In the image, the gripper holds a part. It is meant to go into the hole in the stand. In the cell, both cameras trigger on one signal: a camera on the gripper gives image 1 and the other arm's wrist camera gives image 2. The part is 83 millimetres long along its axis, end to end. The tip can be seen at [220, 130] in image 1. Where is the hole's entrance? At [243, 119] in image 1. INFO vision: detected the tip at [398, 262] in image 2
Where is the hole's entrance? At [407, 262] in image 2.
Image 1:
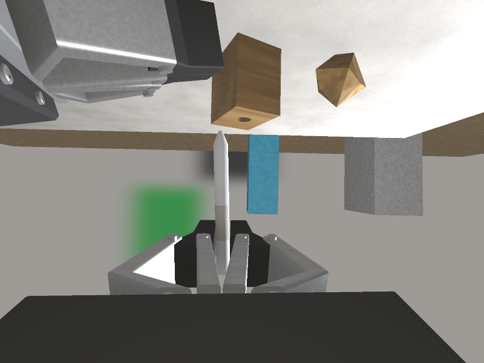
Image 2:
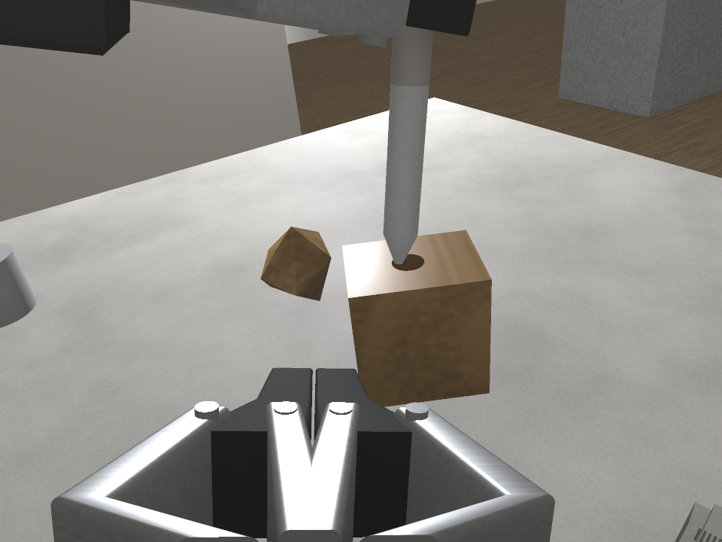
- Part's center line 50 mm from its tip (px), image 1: [222, 218]
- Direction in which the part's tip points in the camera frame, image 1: [-0.01, -0.99, -0.13]
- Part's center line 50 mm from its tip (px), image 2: [412, 41]
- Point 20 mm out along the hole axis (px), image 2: [403, 195]
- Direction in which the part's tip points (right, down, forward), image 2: [-0.03, 0.91, 0.41]
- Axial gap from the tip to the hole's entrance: 10.3 mm
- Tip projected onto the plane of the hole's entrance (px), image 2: [401, 297]
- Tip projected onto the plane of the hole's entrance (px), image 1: [220, 112]
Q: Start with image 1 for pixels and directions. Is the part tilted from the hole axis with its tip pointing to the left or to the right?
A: Left
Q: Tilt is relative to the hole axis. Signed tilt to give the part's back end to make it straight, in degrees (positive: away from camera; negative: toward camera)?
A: -9.9°
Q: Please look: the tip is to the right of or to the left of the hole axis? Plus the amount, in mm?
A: Left, 13.3 mm
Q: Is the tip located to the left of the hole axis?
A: Yes
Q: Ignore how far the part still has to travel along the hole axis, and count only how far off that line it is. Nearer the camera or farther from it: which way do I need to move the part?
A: Farther from it.
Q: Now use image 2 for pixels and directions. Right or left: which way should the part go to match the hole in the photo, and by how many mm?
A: Right, 2.4 mm
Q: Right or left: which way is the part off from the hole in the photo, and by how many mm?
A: Left, 2.4 mm
